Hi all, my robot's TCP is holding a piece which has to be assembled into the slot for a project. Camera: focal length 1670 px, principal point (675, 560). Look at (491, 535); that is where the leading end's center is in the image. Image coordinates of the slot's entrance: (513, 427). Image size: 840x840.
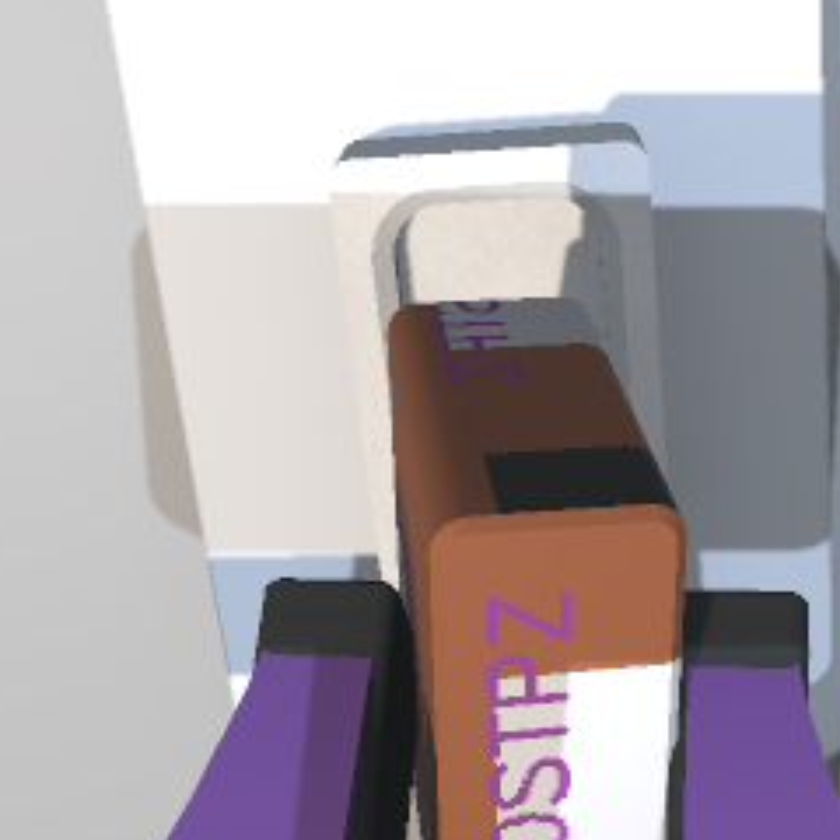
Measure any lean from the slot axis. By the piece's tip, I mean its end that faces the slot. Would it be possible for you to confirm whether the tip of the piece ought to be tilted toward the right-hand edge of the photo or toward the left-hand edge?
It ought to be tilted toward the right-hand edge.
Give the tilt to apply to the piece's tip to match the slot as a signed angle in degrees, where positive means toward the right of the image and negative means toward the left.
+9°
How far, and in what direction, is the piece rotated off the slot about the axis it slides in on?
5 degrees clockwise
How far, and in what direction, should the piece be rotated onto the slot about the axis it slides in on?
5 degrees counterclockwise
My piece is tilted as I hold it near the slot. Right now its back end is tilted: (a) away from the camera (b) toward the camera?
a
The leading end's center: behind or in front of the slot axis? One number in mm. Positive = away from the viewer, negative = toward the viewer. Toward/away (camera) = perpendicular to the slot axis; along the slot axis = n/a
-4.9
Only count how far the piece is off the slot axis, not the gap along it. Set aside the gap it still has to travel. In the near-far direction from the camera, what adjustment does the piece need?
Move it farther from the camera.
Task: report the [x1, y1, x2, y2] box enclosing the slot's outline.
[386, 197, 627, 635]
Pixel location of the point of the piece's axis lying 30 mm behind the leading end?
(550, 761)
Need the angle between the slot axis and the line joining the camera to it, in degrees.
19°
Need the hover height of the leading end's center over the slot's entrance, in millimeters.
40.8 mm
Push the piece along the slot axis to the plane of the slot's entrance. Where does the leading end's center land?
(501, 381)
